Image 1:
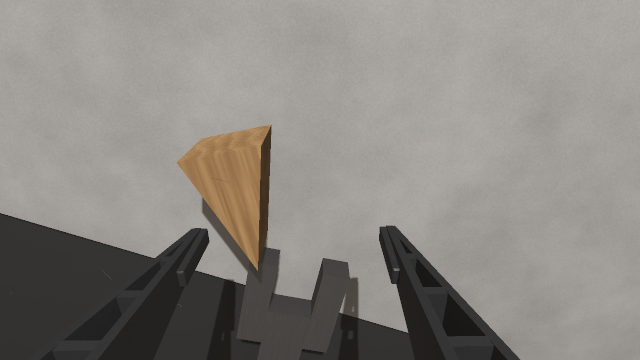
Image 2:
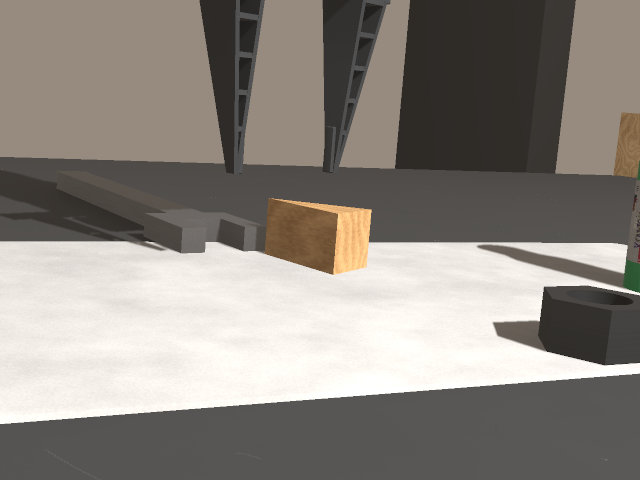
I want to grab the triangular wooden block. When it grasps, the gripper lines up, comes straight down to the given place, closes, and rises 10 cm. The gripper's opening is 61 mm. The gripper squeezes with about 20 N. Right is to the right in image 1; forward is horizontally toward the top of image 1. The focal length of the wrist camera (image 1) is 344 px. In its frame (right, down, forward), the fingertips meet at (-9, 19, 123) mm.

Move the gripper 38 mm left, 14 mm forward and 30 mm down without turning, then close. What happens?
It's held firmly, and lifts cleanly.

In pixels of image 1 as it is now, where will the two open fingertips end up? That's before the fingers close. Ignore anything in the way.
(135, 167) and (280, 166)

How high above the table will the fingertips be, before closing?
19 mm

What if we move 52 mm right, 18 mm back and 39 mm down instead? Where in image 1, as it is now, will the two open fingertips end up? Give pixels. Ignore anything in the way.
(345, 221) and (472, 220)

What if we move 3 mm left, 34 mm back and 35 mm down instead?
(233, 254) and (357, 253)

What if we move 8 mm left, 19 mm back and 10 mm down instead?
(203, 261) and (352, 259)

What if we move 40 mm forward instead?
(192, 127) and (387, 124)
